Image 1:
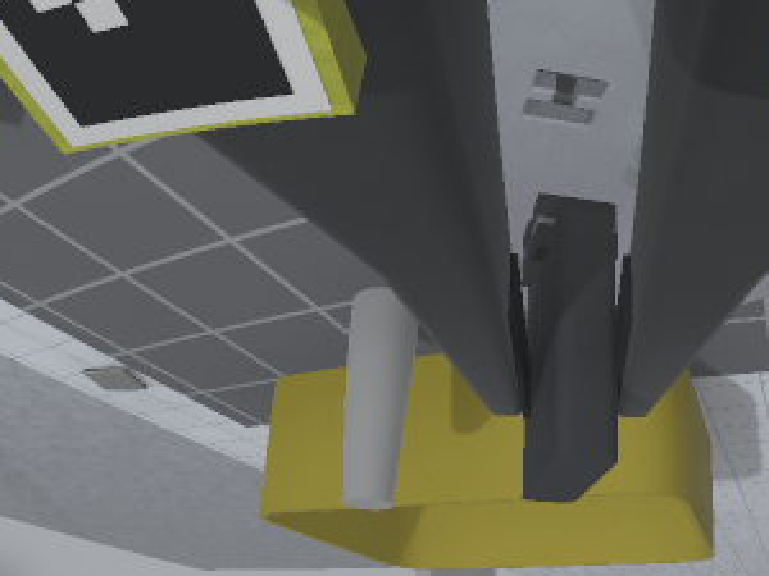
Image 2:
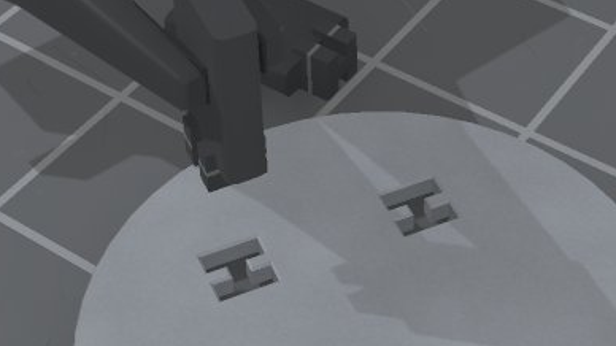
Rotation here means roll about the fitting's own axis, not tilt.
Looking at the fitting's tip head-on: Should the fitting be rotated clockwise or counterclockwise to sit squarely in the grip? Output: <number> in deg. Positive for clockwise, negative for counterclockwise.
14
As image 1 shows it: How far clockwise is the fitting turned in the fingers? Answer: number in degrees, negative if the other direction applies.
14
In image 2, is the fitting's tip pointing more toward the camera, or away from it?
Away
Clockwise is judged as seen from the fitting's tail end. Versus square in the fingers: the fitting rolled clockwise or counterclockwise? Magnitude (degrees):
14° clockwise
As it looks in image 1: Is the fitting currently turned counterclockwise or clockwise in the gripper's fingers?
Clockwise
